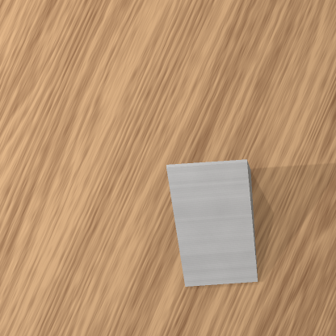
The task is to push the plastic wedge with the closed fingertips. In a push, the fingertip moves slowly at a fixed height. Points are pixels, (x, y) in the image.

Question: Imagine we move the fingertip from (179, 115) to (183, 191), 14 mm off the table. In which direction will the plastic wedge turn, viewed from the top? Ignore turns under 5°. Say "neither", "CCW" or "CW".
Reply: CCW
